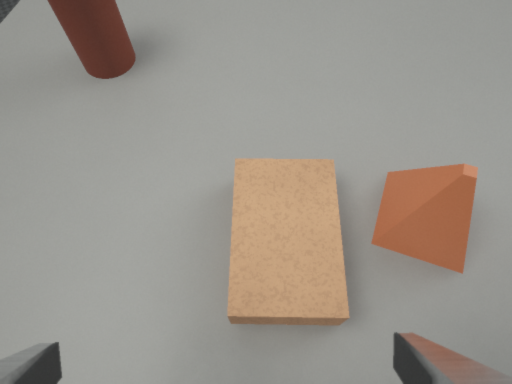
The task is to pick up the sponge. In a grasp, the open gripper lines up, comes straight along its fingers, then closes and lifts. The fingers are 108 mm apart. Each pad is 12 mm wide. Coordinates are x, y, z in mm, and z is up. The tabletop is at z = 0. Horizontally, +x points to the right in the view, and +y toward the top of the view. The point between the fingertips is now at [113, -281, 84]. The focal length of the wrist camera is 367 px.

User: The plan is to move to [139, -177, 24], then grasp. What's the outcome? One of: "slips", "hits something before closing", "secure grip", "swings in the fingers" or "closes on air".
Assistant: secure grip

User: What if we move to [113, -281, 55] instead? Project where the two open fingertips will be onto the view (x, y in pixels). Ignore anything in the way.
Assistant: [95, 363] and [369, 356]

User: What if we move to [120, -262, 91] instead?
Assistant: [84, 295] and [410, 286]

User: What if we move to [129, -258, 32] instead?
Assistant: [156, 314] and [382, 308]

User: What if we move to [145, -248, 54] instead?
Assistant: [185, 280] and [432, 274]
